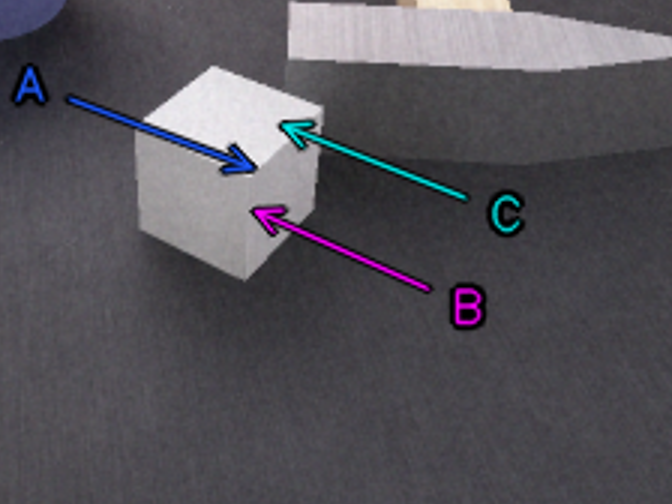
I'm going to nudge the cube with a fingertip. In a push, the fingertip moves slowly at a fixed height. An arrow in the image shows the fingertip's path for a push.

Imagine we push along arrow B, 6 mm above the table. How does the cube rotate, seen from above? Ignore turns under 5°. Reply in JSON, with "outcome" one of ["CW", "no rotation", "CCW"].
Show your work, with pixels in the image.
The push goes from (428, 288) to (256, 211).
In the image, it goes mostly left.
The center of mass is at (228, 170). Projected to the push's height, it's at (227, 199).
The push's line passes through the center of mass.
Pushing left, through the center of mass, slides it with almost no turn.
Answer: {"outcome": "no rotation"}
